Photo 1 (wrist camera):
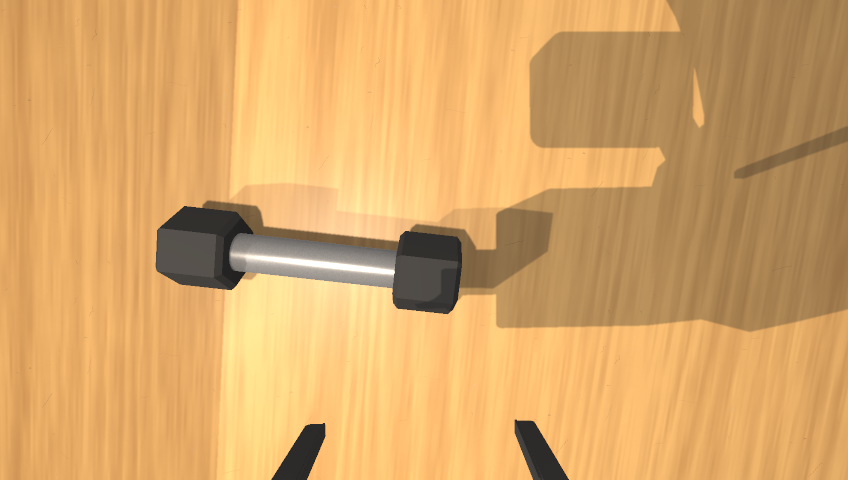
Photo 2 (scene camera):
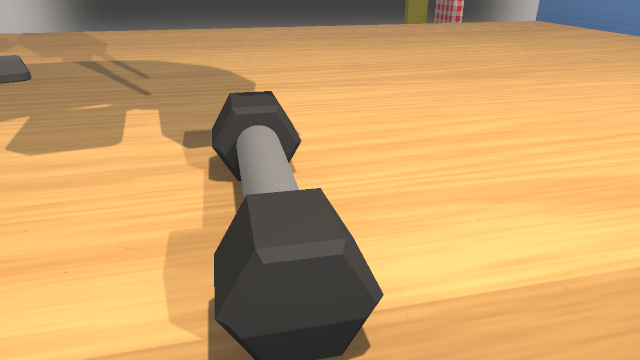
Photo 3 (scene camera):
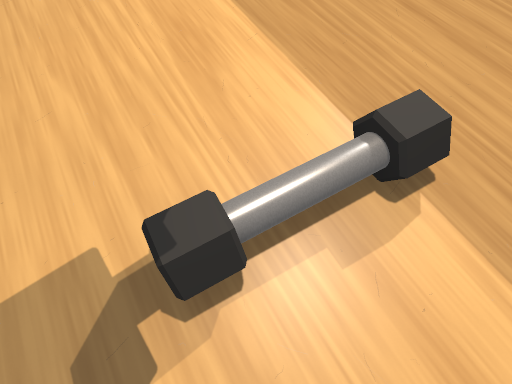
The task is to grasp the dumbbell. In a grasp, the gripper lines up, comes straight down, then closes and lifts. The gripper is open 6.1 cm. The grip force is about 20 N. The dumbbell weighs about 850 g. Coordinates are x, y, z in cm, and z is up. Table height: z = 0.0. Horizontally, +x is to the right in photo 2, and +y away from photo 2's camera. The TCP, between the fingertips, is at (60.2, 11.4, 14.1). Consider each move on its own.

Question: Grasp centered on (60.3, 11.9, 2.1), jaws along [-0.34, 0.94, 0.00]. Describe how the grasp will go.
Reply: The fingers miss it, and close on air.

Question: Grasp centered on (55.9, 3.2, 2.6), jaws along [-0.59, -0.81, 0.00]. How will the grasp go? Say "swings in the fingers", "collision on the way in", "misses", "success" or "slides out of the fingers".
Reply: collision on the way in
